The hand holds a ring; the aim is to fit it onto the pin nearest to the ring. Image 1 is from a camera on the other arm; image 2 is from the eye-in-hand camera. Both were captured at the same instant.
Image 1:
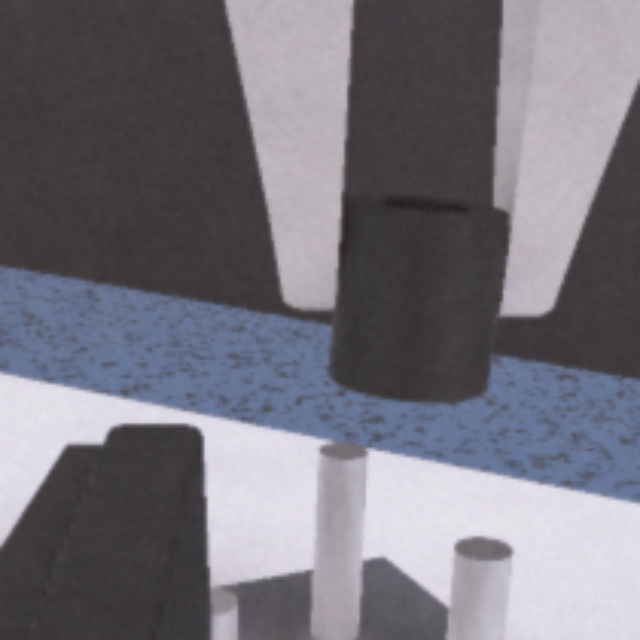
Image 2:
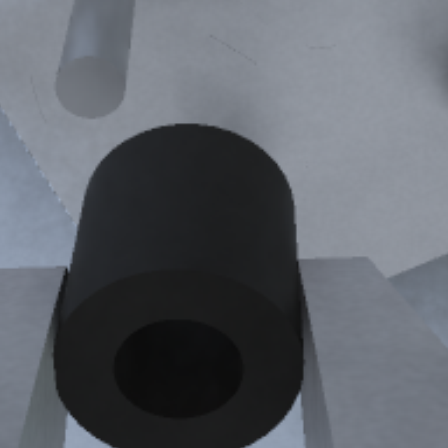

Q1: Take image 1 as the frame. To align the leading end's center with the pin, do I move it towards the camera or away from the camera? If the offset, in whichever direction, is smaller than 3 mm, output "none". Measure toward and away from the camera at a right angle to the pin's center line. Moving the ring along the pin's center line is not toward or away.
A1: none
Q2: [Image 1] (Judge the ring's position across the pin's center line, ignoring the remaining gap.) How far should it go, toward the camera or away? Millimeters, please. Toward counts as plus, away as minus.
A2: +1.1 mm
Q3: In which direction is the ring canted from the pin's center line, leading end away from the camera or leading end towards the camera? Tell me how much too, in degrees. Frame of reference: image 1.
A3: towards, 3 deg
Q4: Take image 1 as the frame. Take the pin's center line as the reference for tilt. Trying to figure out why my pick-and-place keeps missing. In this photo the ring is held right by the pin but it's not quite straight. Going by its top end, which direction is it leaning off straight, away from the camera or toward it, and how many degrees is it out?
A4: Away from the camera, 3°
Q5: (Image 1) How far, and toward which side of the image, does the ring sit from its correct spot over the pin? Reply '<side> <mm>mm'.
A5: left 9.5mm
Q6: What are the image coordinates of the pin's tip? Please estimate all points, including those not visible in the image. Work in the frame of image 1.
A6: (483, 548)
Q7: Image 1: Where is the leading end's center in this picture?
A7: (407, 382)
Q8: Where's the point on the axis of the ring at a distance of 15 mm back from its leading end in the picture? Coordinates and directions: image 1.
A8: (421, 241)
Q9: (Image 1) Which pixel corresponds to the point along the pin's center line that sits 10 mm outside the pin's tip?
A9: (491, 463)
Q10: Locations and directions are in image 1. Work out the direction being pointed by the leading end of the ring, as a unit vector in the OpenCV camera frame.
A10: [-0.08, 0.96, 0.28]
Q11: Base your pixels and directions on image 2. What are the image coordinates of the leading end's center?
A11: (189, 211)
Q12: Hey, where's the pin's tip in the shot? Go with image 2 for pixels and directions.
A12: (90, 87)
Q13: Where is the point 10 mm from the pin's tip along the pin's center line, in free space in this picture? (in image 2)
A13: (81, 139)
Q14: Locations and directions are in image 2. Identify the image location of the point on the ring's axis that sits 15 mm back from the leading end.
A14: (181, 333)
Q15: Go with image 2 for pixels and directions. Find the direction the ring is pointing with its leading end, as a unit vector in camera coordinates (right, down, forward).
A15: [-0.04, -0.47, 0.88]
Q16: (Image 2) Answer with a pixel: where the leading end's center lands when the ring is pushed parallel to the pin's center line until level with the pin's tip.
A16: (190, 109)
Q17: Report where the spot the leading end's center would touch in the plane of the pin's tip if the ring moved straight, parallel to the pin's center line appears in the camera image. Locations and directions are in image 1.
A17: (397, 537)
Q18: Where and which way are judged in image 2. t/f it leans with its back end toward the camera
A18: false
